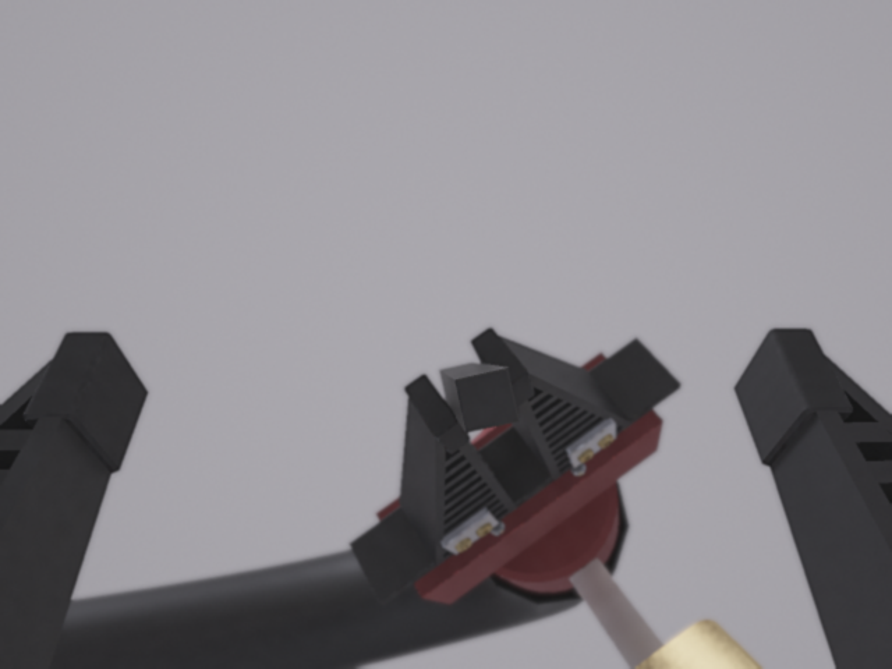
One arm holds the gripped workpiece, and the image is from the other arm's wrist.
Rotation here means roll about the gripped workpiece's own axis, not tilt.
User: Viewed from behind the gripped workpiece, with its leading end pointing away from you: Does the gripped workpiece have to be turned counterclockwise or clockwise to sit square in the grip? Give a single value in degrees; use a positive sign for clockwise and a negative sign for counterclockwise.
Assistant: 23
